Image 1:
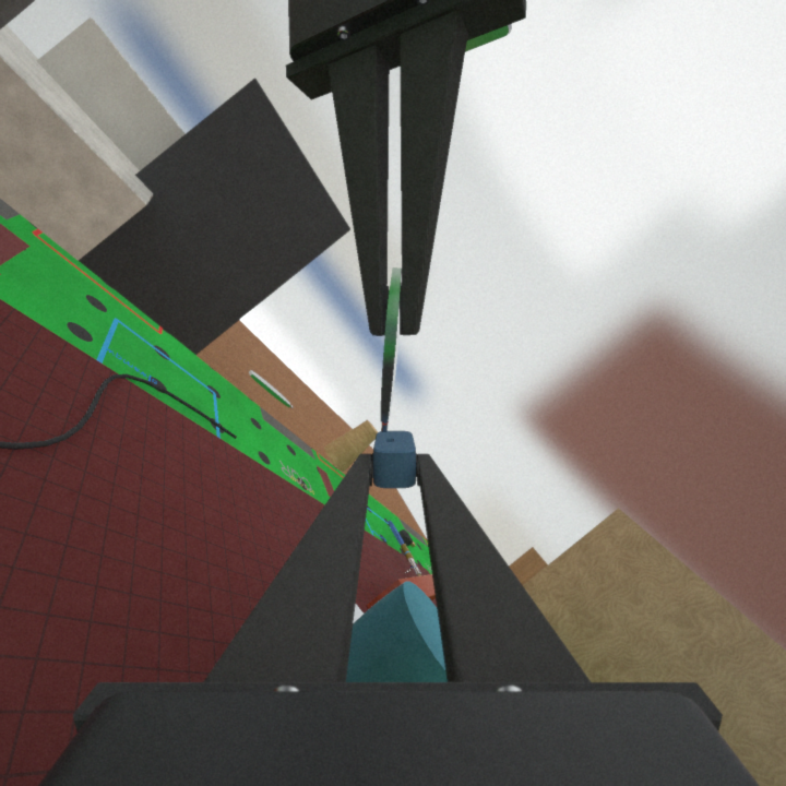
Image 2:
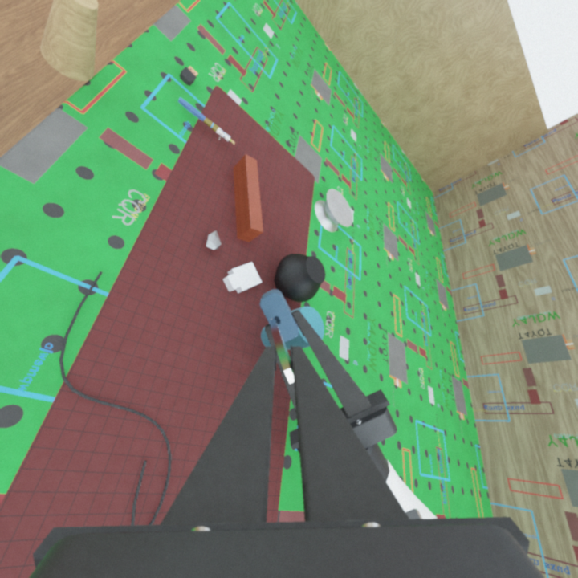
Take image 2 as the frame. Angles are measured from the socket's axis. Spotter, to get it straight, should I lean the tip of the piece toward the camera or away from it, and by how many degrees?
Away from the camera, 6°
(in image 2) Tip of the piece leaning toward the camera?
Yes
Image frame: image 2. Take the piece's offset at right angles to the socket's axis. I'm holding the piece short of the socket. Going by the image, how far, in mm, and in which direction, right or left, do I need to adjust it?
3.2 mm, right
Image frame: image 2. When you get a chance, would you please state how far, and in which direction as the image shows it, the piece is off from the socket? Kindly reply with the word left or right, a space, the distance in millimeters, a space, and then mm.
left 3.2 mm
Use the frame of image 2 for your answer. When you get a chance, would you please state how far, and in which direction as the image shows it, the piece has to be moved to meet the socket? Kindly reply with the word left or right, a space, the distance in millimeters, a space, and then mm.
right 3.2 mm
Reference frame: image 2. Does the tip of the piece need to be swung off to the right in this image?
Yes.
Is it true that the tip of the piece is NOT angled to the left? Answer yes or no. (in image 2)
no
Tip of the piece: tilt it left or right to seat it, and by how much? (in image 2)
Right by 9°
